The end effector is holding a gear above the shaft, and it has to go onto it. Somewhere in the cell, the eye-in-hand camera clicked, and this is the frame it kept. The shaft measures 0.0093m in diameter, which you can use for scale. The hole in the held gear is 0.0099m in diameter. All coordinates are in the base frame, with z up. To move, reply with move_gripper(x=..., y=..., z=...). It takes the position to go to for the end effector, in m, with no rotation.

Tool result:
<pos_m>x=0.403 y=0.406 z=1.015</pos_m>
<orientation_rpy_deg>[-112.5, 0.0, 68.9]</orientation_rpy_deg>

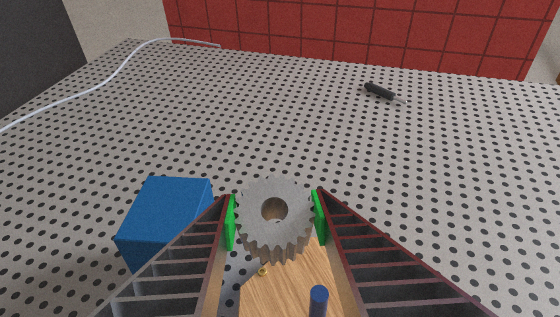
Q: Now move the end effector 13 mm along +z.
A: move_gripper(x=0.403, y=0.406, z=1.028)
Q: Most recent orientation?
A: [-112.5, 0.0, 68.9]
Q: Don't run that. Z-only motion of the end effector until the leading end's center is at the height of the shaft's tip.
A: move_gripper(x=0.403, y=0.406, z=0.966)
